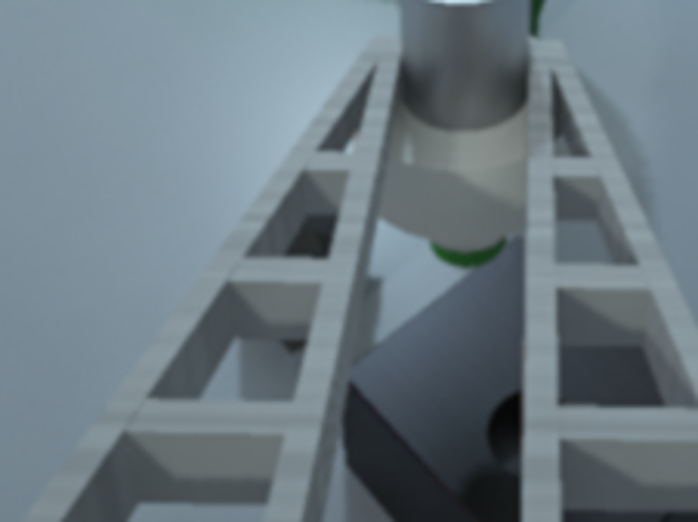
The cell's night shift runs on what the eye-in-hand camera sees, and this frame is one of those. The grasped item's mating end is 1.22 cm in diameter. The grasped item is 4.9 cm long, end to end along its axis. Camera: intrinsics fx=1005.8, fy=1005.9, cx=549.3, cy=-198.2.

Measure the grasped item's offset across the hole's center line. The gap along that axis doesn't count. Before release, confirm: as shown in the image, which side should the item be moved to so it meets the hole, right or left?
Right

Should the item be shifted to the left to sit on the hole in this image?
No
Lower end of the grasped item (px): (468, 238)
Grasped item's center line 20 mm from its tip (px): (466, 133)

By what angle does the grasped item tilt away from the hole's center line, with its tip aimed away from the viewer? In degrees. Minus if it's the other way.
-3
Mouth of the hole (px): (531, 431)
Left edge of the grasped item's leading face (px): (430, 238)

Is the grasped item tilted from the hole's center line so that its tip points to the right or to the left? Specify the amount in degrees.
1 degree right

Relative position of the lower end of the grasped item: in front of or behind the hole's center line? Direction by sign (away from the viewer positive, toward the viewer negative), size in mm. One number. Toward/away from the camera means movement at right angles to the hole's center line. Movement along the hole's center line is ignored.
+15.0

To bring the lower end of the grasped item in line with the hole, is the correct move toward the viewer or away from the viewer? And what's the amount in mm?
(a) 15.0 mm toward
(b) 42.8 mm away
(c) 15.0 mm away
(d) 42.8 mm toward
a
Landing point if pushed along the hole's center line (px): (467, 342)
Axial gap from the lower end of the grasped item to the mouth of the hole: 23.1 mm
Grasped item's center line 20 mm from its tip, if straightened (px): (469, 138)
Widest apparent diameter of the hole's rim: 90 px
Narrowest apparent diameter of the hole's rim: 87 px
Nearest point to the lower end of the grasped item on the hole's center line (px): (536, 323)
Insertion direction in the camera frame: [-0.04, 0.92, 0.40]
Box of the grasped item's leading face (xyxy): [430, 211, 505, 267]
